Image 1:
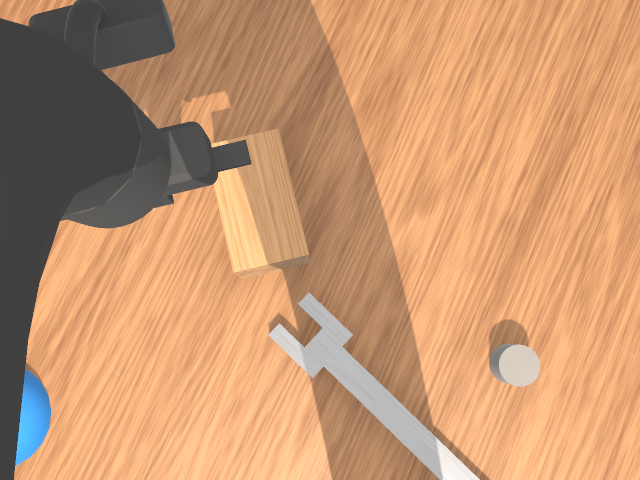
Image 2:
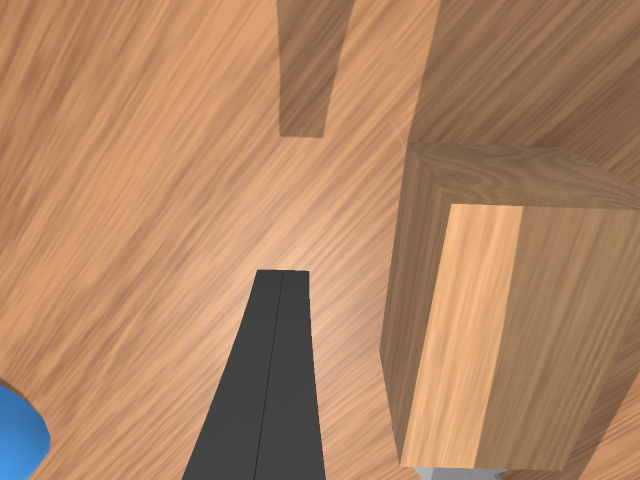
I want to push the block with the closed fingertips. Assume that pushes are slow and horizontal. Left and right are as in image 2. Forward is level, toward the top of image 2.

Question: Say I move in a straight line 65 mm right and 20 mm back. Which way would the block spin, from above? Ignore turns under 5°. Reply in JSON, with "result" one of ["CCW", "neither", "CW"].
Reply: {"result": "neither"}

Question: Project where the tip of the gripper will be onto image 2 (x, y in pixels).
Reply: [511, 337]

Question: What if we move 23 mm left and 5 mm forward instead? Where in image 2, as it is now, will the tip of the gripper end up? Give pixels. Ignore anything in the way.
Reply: [194, 260]

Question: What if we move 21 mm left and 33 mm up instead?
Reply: [165, 367]
